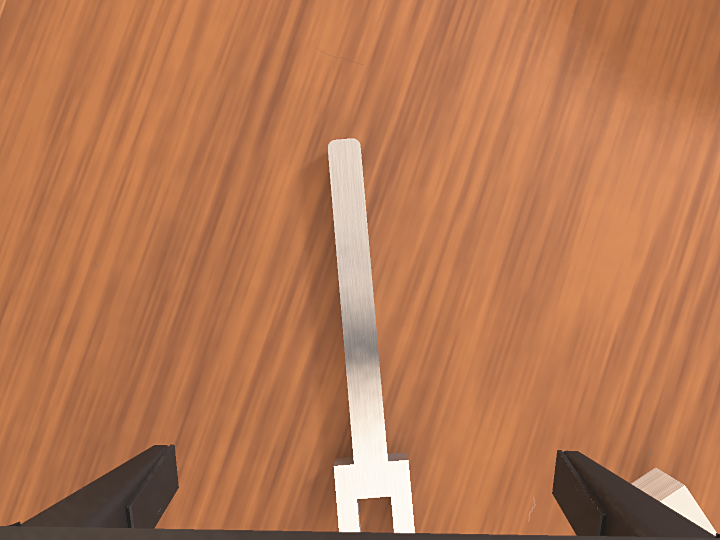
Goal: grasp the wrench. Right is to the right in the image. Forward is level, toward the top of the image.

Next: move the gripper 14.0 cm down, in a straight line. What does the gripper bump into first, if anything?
The table
